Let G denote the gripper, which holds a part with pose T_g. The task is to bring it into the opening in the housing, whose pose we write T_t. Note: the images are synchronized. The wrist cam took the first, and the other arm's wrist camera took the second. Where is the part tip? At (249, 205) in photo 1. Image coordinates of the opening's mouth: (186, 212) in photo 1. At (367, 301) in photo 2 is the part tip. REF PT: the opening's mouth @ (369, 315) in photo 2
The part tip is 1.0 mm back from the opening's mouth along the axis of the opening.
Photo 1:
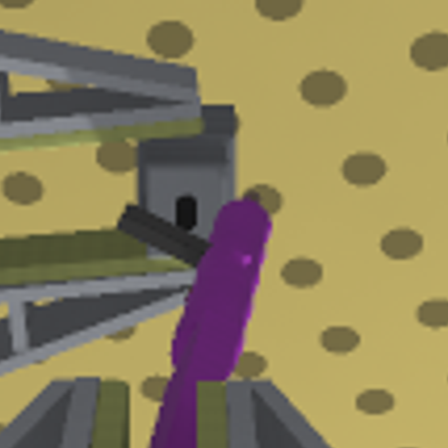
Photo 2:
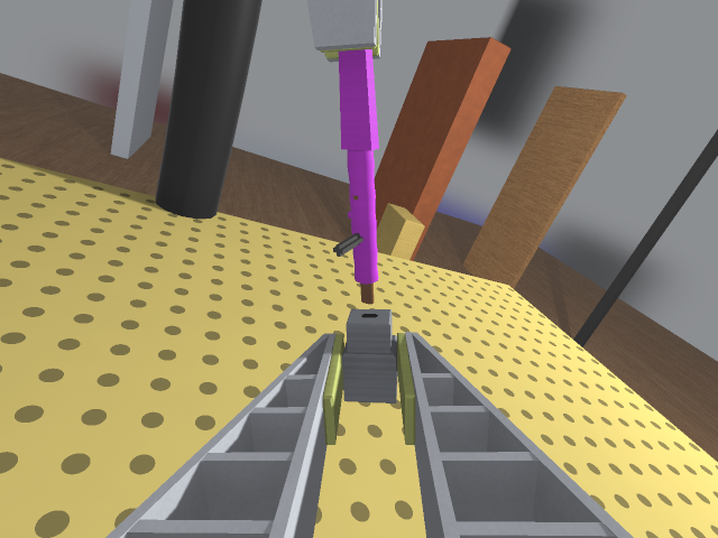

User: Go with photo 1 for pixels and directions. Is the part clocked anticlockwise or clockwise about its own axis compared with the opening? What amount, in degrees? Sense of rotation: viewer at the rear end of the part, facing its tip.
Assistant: Hard to tell from this view: somewhere between 48° clockwise and 19° clockwise. A closer look or another angle would help.

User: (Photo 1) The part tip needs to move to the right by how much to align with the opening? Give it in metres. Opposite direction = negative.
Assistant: -0.0078

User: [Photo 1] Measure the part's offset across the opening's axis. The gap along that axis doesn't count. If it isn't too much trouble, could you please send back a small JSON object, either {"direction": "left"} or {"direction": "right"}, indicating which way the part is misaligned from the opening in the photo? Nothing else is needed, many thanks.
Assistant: {"direction": "right"}

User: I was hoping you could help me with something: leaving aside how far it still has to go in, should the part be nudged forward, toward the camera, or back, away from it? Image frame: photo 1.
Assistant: back

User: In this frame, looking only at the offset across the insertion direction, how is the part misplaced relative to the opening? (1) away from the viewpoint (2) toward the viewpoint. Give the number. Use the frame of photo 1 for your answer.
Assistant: 2

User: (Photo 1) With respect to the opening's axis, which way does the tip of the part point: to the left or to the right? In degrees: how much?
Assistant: right, 8°

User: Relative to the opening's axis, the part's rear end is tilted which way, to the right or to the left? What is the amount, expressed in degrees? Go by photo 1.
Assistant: left, 8°

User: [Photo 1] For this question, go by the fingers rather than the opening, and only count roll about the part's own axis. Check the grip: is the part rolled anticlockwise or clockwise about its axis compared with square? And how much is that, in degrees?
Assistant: Unclear from this view: somewhere between 30° clockwise and 1° clockwise. I'd look again from closer, or from another side.
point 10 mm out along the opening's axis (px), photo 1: (186, 239)
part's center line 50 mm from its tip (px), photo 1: (197, 377)
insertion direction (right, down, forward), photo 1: [0.07, -0.25, 0.97]
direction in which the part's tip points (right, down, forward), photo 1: [0.20, -0.25, 0.95]
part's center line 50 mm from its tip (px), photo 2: (359, 129)
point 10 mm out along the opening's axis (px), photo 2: (368, 283)
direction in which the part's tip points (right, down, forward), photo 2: [0.05, 0.90, 0.43]
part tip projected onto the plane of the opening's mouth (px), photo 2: (367, 305)
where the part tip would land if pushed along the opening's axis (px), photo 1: (248, 203)

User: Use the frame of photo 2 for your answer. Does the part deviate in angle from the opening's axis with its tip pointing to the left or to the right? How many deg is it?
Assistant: right, 1°
